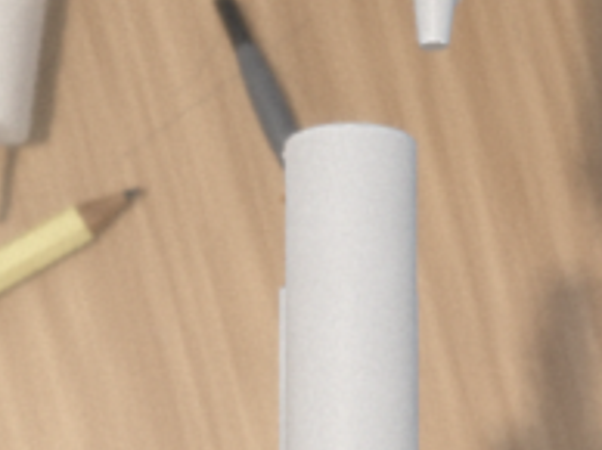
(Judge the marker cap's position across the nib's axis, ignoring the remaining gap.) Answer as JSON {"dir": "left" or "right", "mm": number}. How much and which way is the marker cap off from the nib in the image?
{"dir": "left", "mm": 6.9}
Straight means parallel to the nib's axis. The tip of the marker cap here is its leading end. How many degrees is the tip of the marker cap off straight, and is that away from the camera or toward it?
4°, away from the camera
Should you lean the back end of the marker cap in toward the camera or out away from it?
away
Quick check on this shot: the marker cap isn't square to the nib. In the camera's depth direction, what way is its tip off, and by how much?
Away from the camera, 4°
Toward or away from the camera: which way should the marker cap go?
Toward the camera
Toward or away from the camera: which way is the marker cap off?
Away from the camera
